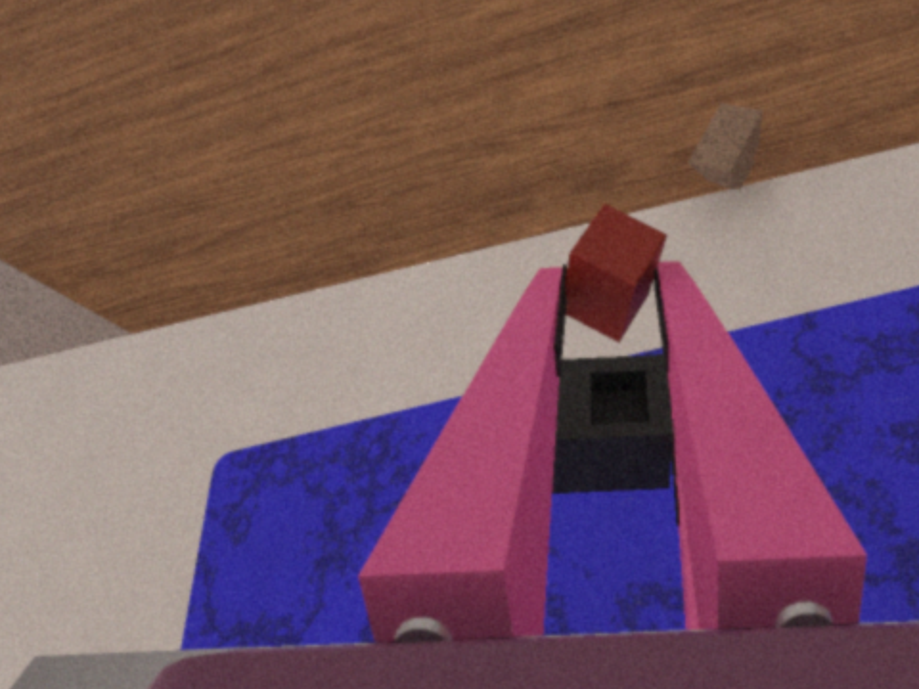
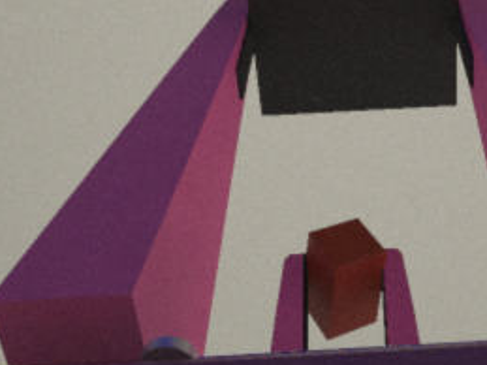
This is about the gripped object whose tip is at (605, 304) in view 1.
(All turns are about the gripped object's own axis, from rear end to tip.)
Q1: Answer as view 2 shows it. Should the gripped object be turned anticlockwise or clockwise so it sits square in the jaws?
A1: clockwise

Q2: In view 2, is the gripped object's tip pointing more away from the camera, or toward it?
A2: toward
